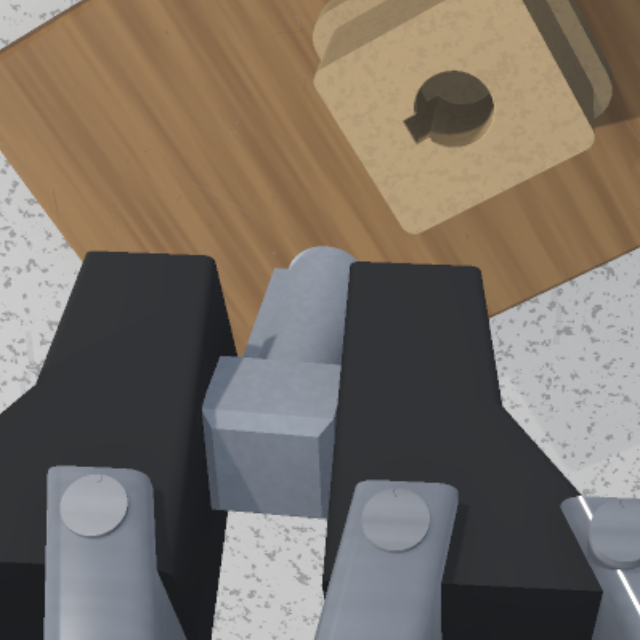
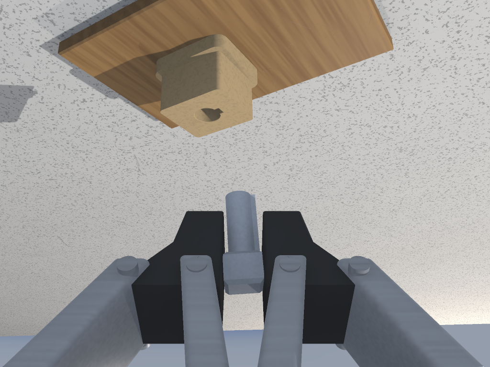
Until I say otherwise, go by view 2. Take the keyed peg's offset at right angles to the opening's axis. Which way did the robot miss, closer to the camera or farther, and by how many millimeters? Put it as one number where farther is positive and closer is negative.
-5.4 mm
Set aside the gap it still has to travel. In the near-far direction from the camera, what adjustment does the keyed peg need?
Move it farther from the camera.
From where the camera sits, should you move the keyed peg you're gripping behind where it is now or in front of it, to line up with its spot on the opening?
Behind
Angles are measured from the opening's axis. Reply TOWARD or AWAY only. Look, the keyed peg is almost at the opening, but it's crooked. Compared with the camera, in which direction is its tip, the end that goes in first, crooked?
AWAY
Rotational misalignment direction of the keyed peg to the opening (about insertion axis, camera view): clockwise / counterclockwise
clockwise
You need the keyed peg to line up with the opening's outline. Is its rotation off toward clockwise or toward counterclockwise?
It's off toward clockwise.
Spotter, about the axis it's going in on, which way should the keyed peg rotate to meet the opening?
Counterclockwise
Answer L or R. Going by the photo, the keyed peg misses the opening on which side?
R
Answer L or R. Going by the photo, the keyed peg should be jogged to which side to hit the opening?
L
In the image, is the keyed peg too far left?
No
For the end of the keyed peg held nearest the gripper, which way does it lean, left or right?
right
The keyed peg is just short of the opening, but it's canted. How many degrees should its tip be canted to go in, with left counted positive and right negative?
-2°
